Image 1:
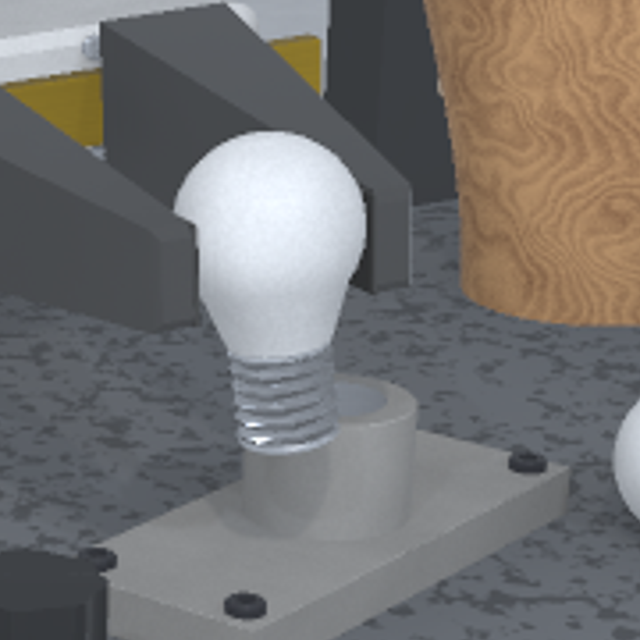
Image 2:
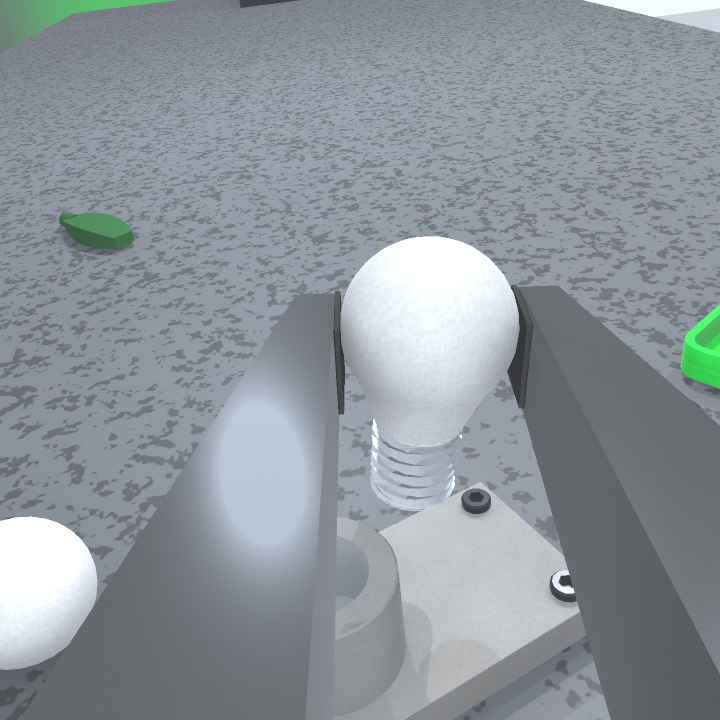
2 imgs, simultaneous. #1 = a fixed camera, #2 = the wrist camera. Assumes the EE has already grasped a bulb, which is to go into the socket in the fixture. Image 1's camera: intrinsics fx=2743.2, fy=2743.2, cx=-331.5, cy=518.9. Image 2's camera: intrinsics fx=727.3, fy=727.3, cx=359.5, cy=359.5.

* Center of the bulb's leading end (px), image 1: (288, 436)
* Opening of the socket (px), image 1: (331, 398)
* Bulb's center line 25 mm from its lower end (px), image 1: (274, 292)
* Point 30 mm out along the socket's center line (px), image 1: (341, 229)
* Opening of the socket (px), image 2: (317, 572)
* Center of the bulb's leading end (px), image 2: (411, 483)
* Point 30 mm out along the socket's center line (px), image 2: (292, 439)
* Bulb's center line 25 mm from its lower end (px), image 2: (422, 379)
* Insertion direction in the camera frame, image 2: [0.10, 0.84, 0.53]
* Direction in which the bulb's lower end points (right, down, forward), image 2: [-0.04, 0.84, 0.55]
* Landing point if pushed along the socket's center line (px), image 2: (411, 490)
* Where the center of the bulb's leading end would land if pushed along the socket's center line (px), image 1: (288, 447)
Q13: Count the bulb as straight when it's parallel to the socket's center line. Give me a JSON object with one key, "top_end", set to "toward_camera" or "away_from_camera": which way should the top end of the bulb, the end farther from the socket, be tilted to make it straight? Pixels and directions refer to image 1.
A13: {"top_end": "away_from_camera"}
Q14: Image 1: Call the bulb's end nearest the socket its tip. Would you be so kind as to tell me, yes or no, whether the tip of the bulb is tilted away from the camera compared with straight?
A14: Yes
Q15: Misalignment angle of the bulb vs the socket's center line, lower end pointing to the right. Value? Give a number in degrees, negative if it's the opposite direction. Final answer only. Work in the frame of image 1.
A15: +7.9
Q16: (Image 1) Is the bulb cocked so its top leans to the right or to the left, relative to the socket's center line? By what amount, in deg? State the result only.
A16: 7.9° left
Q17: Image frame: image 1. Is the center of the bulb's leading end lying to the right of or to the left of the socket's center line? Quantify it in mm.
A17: 6.7 mm left
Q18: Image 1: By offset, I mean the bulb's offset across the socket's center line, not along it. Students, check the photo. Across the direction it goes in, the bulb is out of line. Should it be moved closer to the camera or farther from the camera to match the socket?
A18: Farther
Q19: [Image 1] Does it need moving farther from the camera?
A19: Yes.
